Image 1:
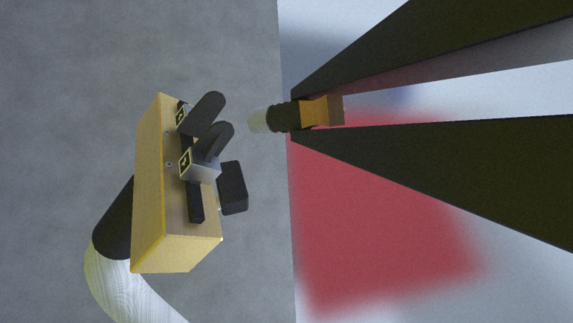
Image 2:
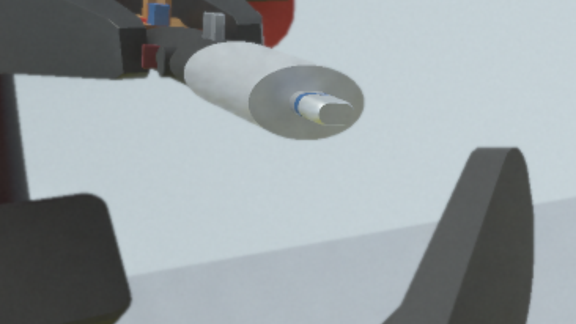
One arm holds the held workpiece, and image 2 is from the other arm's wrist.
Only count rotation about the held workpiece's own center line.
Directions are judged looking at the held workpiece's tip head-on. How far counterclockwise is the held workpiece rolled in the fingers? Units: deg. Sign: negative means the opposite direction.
-7

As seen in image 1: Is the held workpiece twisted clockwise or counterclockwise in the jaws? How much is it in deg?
Counterclockwise, 7°

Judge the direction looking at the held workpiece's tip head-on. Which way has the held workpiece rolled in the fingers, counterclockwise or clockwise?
Clockwise
